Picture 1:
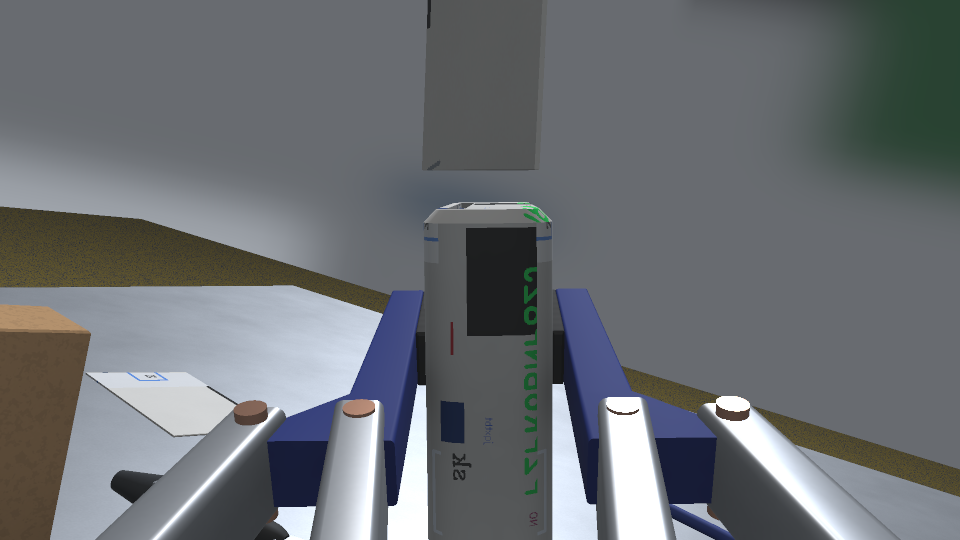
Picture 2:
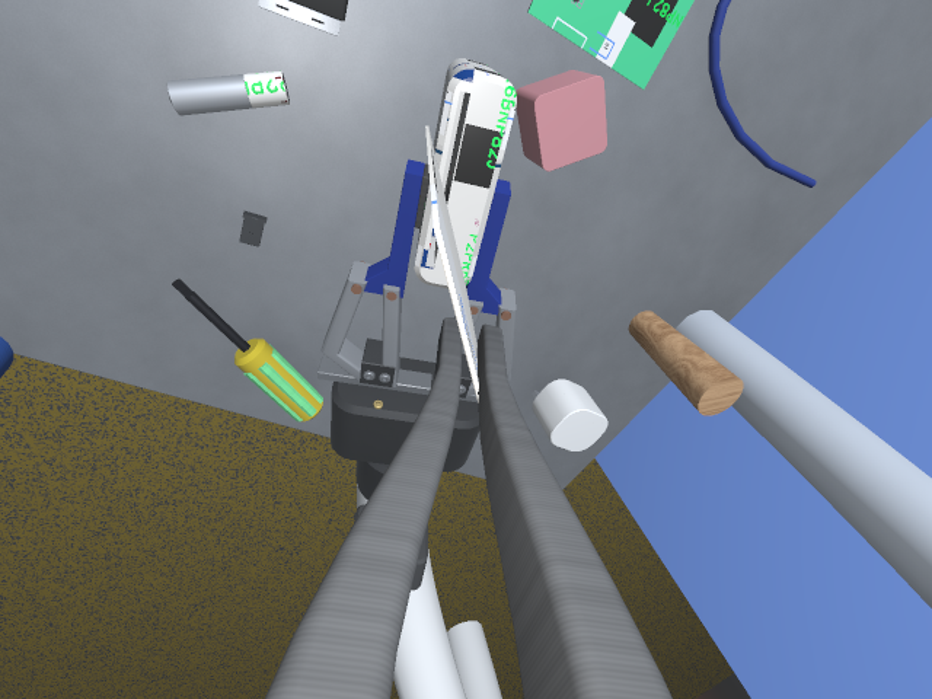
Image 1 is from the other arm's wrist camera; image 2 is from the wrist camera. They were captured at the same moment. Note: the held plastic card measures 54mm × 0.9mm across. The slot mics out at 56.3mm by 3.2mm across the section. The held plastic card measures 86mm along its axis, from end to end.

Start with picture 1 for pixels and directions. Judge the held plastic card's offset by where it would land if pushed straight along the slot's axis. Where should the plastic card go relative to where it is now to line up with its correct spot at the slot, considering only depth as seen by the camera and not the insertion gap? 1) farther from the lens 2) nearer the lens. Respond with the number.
1
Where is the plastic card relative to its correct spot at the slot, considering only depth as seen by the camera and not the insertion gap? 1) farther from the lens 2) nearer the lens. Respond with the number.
2
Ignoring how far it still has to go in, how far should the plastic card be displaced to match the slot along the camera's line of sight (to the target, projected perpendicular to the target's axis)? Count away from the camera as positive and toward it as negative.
+6.6 mm
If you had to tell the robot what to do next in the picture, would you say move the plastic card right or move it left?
I'd say move it left.
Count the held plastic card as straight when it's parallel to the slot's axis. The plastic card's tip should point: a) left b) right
b
